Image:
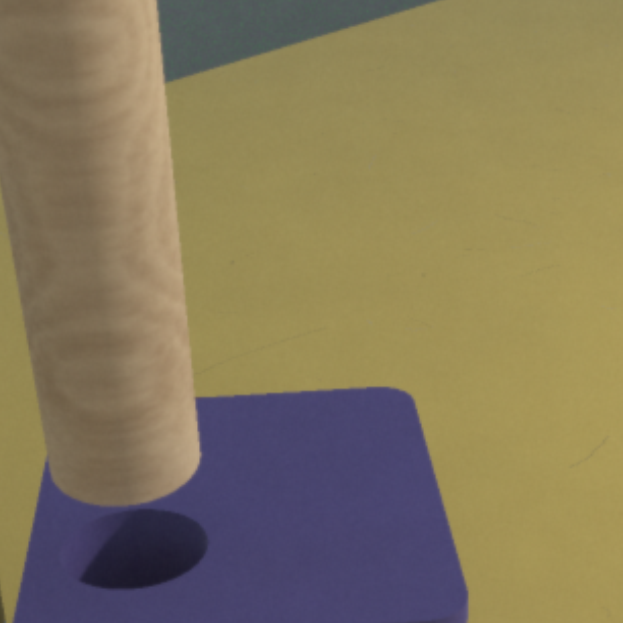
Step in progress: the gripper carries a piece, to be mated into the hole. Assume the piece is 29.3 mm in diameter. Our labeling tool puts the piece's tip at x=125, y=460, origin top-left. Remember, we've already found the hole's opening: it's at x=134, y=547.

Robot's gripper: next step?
Tilt the piece's tail end 7 degrees further from the camera, pivoting on its tip. Then push it straight in.
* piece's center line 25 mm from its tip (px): x=111, y=353
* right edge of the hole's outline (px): x=207, y=538
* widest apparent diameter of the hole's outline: 149 px
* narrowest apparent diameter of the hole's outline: 78 px
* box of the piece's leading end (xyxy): [50, 417, 199, 506]
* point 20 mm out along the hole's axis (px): x=124, y=462
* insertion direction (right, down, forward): [0.01, 0.88, 0.47]
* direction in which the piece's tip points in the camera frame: [-0.01, 0.81, 0.58]
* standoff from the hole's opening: 21 mm
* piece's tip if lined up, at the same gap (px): x=124, y=460
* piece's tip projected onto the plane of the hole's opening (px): x=135, y=547
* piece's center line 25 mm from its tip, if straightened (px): x=112, y=345
